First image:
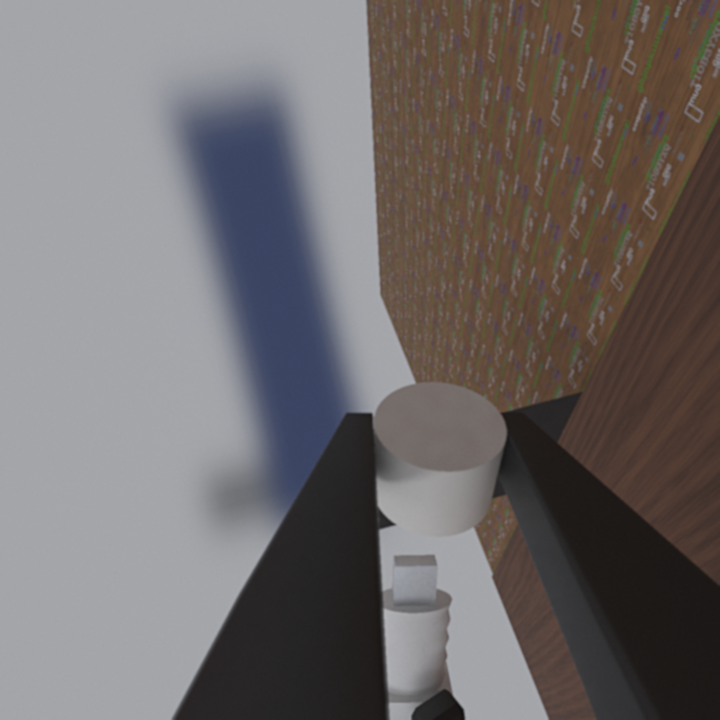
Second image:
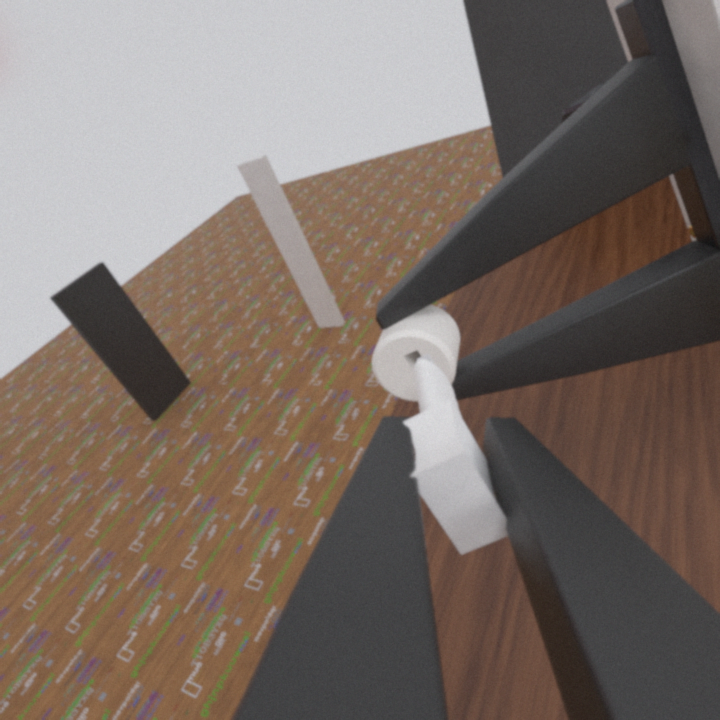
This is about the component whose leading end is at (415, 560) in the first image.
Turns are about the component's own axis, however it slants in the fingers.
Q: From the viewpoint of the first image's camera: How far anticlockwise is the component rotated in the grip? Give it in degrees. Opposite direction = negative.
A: -31
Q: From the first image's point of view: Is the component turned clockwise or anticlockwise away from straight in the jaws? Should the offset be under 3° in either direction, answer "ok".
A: Clockwise
